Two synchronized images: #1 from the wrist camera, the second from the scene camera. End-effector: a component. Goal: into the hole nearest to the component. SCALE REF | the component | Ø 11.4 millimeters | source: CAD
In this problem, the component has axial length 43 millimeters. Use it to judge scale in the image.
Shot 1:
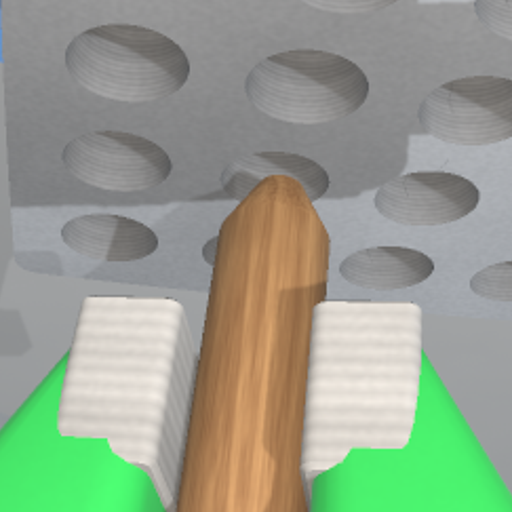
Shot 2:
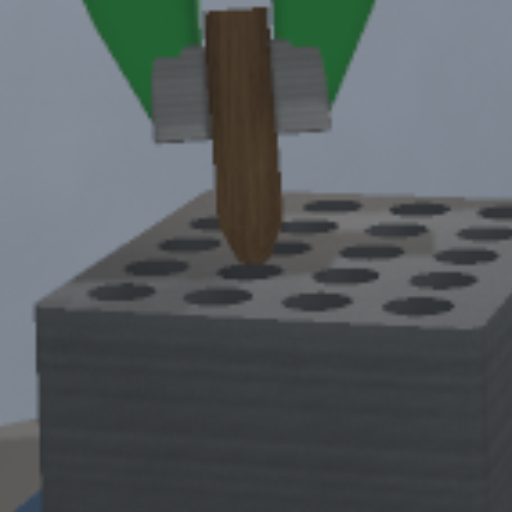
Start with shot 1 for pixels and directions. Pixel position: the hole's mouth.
(274, 181)
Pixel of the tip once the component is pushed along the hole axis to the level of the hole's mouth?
(280, 178)
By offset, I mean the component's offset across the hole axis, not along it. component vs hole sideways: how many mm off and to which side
0.6 mm, right
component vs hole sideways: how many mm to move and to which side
0.6 mm, left
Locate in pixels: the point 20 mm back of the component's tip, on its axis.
(261, 348)
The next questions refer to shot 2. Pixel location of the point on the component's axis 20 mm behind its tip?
(245, 145)
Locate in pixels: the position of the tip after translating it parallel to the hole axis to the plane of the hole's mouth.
(254, 271)
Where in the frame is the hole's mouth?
(249, 271)
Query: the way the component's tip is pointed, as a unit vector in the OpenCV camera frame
[0.08, 0.99, -0.15]
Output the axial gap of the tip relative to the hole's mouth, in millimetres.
1.5
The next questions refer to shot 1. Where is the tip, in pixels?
(280, 190)
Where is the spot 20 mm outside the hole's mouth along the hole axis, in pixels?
(269, 355)
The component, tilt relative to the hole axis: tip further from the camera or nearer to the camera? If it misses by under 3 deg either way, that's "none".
Further
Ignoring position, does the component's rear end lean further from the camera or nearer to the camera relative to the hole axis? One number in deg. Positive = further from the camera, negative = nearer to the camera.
-10
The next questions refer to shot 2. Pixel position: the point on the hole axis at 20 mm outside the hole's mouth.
(246, 156)
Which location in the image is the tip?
(253, 262)
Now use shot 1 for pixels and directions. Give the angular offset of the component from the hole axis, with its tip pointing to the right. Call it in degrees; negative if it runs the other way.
4
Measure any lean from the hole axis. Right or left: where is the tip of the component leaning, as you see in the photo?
right
